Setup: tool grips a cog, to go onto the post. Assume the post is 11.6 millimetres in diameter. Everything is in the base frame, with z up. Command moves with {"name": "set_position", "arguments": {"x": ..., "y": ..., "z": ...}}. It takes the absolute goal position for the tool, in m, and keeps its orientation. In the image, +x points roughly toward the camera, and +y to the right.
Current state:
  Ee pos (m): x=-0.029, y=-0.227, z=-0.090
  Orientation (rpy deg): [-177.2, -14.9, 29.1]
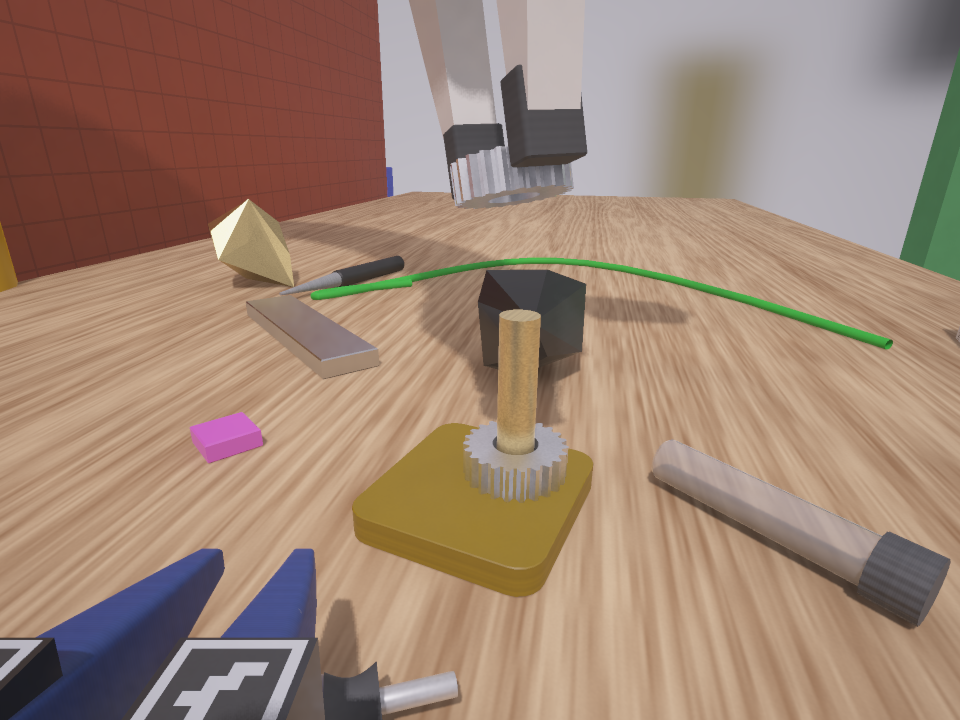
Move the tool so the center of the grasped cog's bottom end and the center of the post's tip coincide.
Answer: {"name": "set_position", "arguments": {"x": -0.023, "y": -0.224, "z": -0.121}}

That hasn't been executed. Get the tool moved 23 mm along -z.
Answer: {"name": "set_position", "arguments": {"x": -0.029, "y": -0.227, "z": -0.113}}
